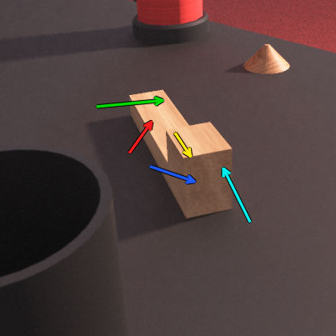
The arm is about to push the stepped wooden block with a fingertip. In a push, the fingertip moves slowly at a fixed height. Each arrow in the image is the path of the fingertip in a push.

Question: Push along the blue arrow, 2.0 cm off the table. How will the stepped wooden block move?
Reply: It slides, and turns counterclockwise by about 10° (seen from above).

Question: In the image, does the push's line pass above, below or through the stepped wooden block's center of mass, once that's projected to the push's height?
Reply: Below it

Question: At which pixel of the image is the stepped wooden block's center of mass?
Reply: (177, 145)

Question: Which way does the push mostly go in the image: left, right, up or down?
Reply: right

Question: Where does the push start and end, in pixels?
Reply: From (151, 166) to (194, 181)
